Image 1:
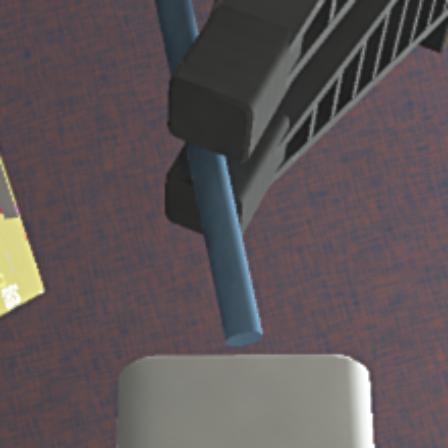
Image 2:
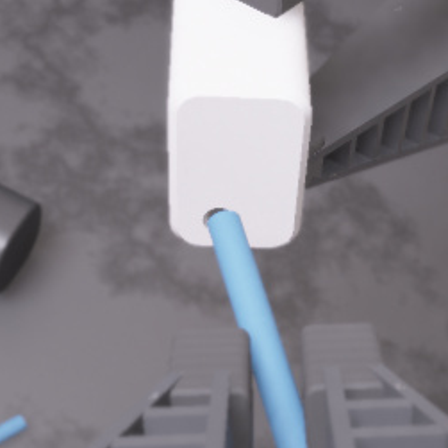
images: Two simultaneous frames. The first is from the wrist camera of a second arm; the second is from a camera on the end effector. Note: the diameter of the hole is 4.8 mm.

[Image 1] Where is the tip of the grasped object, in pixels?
(244, 339)
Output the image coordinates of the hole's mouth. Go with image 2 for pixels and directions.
(219, 220)
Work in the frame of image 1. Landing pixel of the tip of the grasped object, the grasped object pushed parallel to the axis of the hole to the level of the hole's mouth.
(245, 404)
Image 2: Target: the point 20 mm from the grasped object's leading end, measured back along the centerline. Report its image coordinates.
(264, 348)
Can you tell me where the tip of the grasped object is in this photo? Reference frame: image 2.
(223, 221)
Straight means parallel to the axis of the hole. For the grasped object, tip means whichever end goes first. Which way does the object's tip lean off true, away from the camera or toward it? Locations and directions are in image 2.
Toward
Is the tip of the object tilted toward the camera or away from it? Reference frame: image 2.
toward
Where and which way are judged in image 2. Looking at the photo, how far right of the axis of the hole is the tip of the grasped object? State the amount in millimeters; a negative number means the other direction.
0.6
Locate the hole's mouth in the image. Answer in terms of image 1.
(176, 407)
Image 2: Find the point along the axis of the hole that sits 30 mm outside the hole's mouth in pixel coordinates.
(218, 382)
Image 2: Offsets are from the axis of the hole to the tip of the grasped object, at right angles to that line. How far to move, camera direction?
8.2 mm away from the camera.
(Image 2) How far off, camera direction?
8.2 mm too close to the camera.
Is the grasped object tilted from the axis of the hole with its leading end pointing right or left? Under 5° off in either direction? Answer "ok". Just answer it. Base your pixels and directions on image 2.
left
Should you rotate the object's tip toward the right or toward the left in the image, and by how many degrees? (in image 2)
Toward the right, 15°
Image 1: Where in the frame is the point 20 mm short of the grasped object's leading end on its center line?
(212, 187)
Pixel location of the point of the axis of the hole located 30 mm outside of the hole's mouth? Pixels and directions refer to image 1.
(178, 207)
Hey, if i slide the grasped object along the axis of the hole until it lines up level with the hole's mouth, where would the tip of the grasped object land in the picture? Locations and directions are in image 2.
(223, 175)
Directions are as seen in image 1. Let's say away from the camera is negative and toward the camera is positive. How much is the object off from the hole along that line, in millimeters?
+0.7 mm
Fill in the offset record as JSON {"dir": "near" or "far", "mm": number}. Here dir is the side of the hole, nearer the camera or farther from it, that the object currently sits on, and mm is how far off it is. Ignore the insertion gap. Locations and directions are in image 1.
{"dir": "near", "mm": 0.7}
